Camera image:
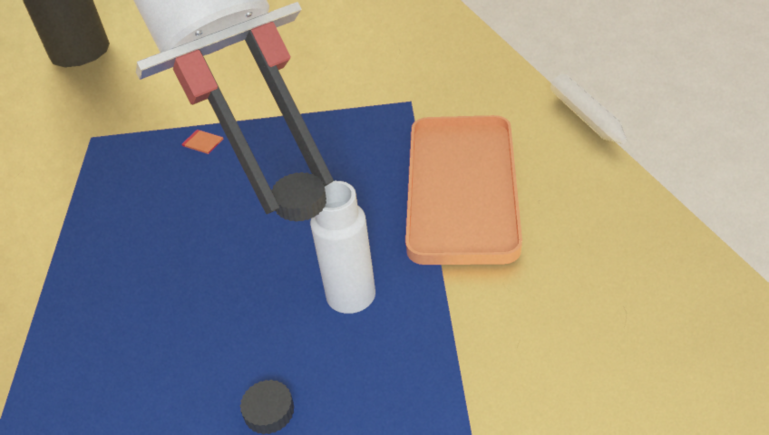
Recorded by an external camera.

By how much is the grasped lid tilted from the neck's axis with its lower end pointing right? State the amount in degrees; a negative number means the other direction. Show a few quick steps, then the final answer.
Lower end at (300, 202)
10 mm back along its center line: (298, 191)
If it were straight, that would be at (297, 191)
The difference has a component of 0.4 px right
At about 1.56 px/mm, that's 0.4 / 1.56 = 0.3 mm
Its rear end leans asin(0.3 / 10) = 2° that way, so its lower end points left
Answer: -2
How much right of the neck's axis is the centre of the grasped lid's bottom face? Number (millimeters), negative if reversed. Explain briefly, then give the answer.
Lower end at (300, 202), neck at (333, 195)
Gap along the axis ≈ 5.8 mm
Pushed straight on, it lands at (301, 209)
Its miss has a component of 34.0 px left
Scale that way ≈ 1.51 px/mm
Offset = 34.0 / 1.51 = 22.5 mm
Answer: -22.5
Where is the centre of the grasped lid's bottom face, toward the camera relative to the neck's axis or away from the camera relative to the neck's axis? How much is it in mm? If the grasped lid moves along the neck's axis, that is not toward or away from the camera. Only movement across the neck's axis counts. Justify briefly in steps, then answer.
Lower end at (300, 202), neck at (333, 195)
Gap along the axis ≈ 5.8 mm
Pushed straight on, it lands at (301, 209)
Its miss has a component of 7.6 px toward the camera
Scale that way ≈ 1.02 px/mm
Offset = 7.6 / 1.02 = 7.5 mm
Answer: toward, 7.5 mm
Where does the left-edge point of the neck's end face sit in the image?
(312, 199)
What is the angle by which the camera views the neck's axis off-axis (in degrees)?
47°
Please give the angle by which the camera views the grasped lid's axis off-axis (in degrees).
47°
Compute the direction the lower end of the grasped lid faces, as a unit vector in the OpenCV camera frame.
[0.06, 0.71, 0.70]
